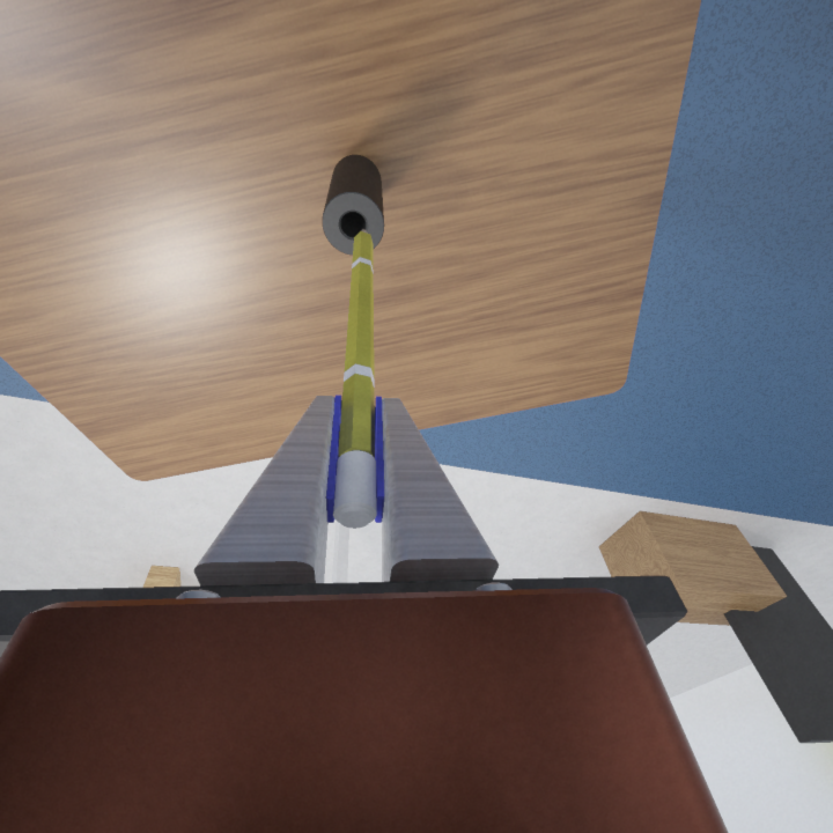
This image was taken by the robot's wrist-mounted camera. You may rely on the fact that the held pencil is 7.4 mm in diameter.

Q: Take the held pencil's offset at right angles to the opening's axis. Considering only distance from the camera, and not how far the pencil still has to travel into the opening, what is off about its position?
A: It is too close to the camera
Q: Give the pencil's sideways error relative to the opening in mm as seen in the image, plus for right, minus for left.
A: +4.3 mm
